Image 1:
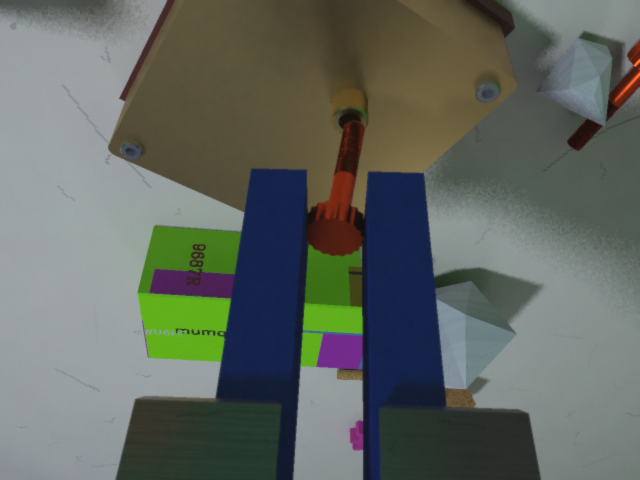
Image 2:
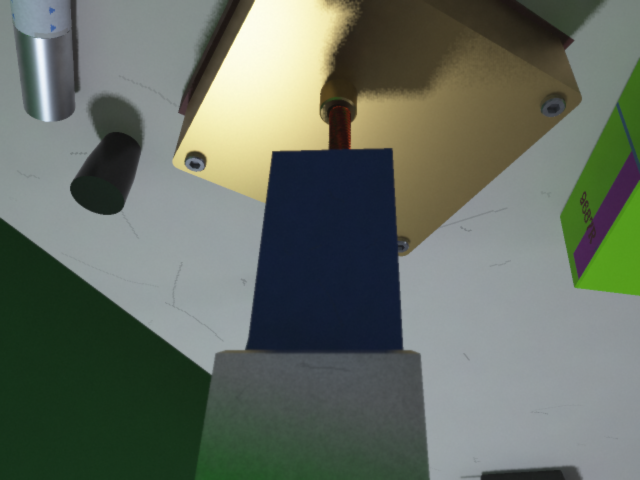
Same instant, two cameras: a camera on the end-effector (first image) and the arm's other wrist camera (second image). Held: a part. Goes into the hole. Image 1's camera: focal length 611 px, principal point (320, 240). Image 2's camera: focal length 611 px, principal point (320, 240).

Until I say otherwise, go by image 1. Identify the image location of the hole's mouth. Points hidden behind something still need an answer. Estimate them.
(349, 122)
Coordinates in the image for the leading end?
(354, 127)
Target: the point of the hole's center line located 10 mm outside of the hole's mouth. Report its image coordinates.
(349, 151)
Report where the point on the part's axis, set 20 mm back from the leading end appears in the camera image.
(342, 189)
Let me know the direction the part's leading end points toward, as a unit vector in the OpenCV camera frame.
[0.16, -0.77, 0.62]
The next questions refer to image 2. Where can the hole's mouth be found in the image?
(338, 113)
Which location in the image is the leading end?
(340, 113)
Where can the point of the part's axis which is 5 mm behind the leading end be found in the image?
(339, 129)
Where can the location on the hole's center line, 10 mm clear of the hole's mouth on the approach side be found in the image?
(337, 142)
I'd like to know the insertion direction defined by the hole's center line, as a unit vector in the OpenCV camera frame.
[0.04, -0.78, 0.63]
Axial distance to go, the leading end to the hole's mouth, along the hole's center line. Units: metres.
0.0014 m
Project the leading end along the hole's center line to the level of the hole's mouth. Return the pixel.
(340, 109)
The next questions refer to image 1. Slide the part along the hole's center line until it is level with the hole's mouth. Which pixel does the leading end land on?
(354, 123)
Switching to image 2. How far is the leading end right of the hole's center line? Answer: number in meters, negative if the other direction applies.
+0.0004
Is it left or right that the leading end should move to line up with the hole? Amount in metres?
0.0004 m left
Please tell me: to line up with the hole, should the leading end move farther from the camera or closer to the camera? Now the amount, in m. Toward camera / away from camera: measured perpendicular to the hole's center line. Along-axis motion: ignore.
0.0012 m farther
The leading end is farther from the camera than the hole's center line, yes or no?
no
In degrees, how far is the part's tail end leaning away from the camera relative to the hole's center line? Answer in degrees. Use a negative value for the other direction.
+6.9
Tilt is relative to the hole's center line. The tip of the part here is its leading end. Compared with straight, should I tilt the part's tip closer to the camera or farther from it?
Farther from the camera.
